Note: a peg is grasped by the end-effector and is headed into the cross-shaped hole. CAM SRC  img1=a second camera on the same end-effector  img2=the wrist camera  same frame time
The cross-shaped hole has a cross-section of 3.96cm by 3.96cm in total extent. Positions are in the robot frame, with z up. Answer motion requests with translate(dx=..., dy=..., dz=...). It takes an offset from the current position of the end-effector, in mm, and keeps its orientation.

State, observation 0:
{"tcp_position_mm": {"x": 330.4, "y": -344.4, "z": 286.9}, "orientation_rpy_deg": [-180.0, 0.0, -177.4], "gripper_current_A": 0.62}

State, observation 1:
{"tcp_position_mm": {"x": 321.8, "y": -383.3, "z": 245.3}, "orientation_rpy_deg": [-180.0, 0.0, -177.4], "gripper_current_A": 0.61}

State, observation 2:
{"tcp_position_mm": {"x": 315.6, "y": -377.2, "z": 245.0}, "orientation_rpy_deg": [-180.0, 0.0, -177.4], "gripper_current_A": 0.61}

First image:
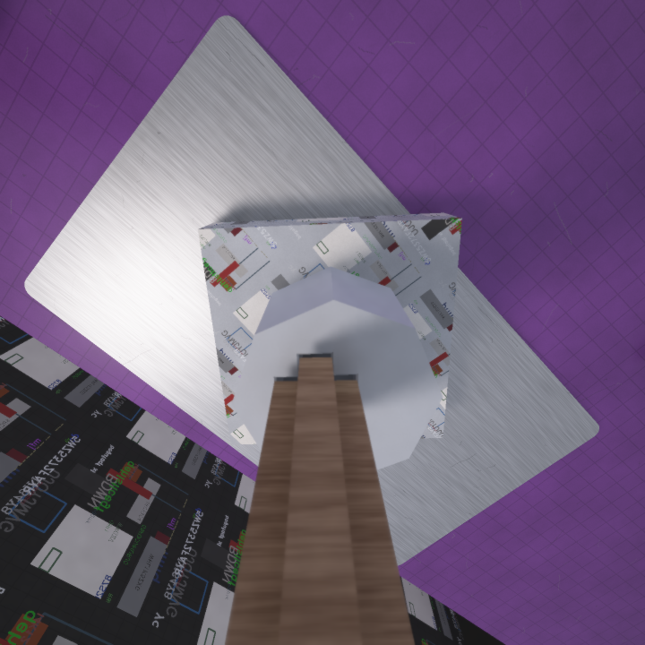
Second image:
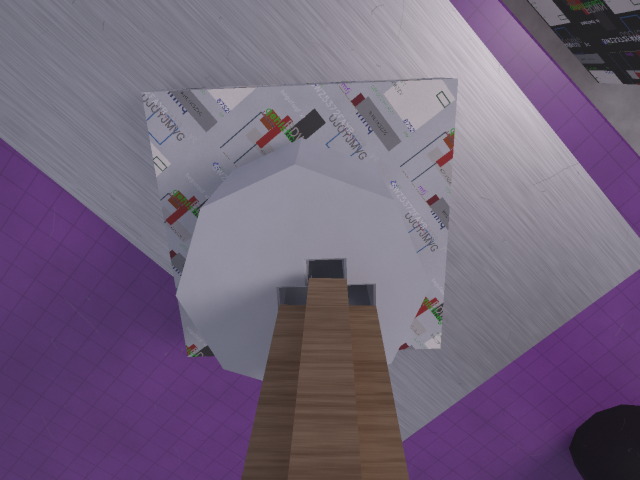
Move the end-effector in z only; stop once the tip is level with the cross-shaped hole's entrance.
translate(dx=0.0, dy=0.0, dz=-8.8)
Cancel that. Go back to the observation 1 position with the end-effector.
translate(dx=6.2, dy=-6.1, dz=0.3)
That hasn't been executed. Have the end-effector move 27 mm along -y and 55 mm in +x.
translate(dx=55.0, dy=-27.0, dz=0.0)
